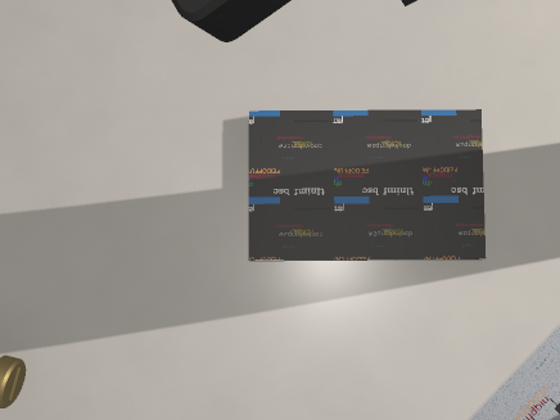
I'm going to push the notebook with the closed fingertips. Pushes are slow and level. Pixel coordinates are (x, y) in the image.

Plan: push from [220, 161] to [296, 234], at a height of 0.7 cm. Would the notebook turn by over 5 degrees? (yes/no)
yes
